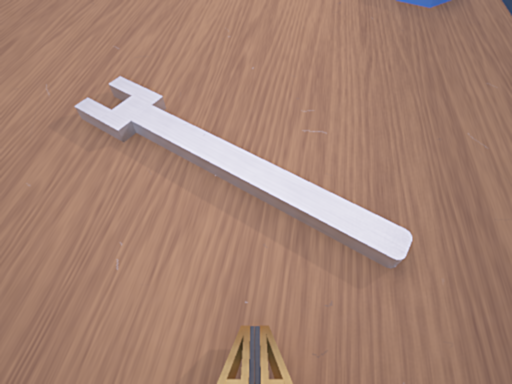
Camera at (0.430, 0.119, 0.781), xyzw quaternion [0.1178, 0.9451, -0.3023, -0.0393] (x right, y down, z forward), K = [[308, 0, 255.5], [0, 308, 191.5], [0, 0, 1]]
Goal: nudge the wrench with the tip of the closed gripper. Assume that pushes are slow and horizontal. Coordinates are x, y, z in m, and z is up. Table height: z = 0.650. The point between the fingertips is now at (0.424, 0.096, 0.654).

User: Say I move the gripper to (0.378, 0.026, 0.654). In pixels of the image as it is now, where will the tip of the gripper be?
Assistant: (307, 171)

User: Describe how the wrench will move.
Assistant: It slides, and turns counterclockwise by about 15° (seen from above).
